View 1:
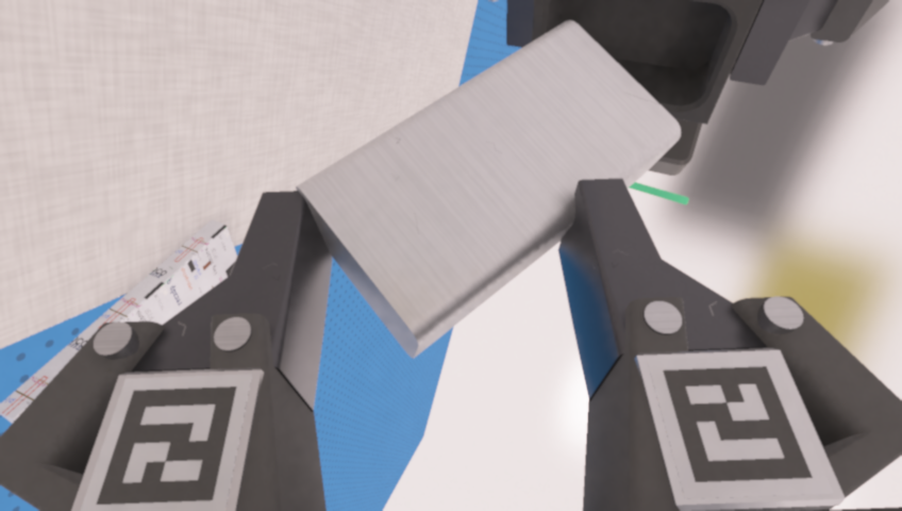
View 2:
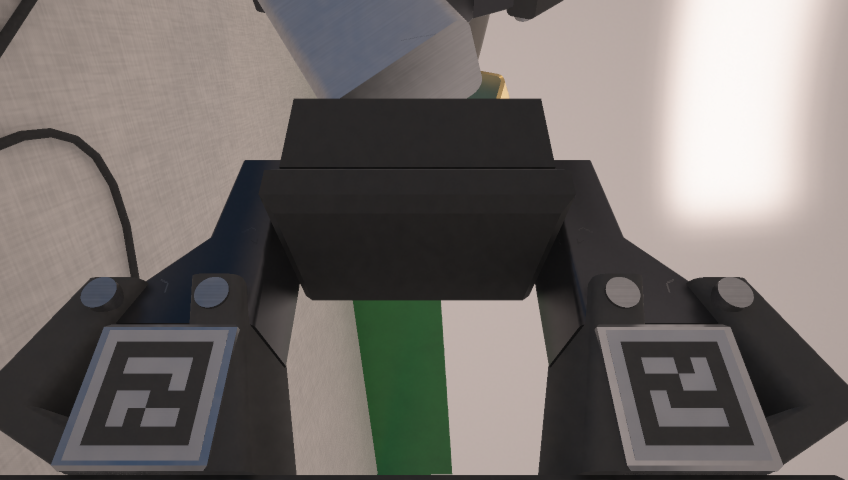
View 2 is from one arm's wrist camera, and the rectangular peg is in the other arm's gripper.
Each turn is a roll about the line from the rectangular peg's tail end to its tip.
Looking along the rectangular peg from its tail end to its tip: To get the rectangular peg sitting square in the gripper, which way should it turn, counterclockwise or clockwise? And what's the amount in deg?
Counterclockwise, 12 deg

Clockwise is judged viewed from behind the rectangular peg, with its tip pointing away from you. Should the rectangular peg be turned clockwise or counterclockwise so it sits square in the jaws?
Counterclockwise
